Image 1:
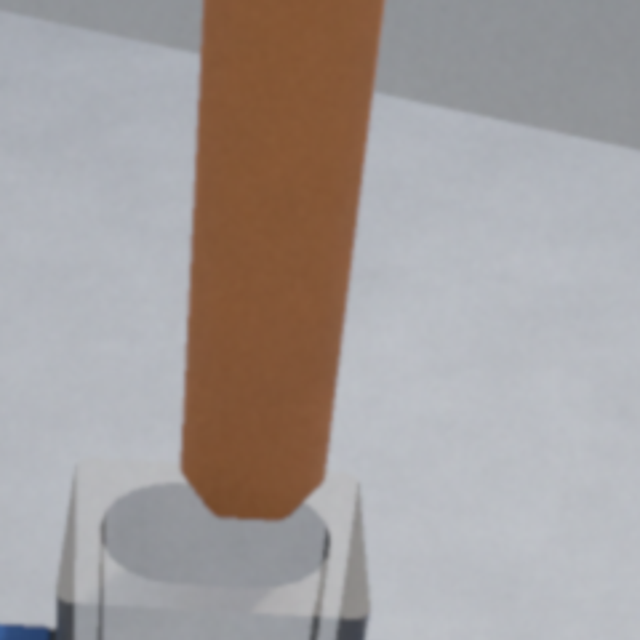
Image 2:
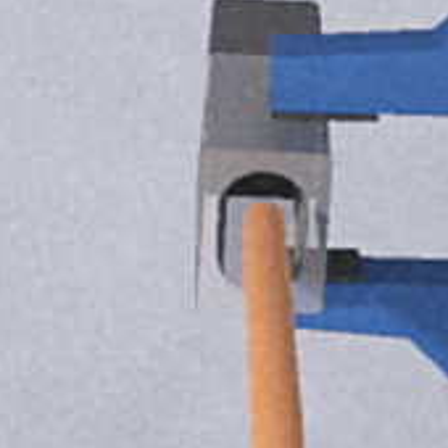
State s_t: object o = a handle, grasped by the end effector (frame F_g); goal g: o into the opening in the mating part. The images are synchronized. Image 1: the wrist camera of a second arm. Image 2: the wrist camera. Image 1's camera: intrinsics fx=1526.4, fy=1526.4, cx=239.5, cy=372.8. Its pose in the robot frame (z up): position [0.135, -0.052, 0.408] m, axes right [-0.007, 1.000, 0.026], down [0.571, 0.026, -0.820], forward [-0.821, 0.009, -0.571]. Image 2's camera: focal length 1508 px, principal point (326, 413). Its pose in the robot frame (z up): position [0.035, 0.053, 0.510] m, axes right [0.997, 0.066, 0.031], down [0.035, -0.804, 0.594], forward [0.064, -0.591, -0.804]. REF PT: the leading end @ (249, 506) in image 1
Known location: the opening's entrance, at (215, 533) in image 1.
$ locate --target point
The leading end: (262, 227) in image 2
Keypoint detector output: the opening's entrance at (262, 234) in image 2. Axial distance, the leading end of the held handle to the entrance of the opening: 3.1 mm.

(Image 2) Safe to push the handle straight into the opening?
Not yet. Tilt the handle's rear end 2° left, pivoting on its leading end. Move the handle 2.6 mm farther from the camera. Then guide it straight in.
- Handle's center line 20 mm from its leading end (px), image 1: (267, 306)
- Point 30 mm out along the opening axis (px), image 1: (240, 218)
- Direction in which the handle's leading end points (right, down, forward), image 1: [-0.06, 0.80, 0.60]
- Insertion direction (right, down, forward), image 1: [-0.07, 0.82, 0.57]
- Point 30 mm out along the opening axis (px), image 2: (261, 345)
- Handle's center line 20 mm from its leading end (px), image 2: (267, 300)
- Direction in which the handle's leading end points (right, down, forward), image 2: [-0.07, -0.57, 0.82]
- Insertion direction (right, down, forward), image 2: [-0.03, -0.56, 0.83]
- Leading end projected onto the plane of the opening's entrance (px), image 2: (262, 217)
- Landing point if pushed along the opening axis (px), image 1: (247, 535)
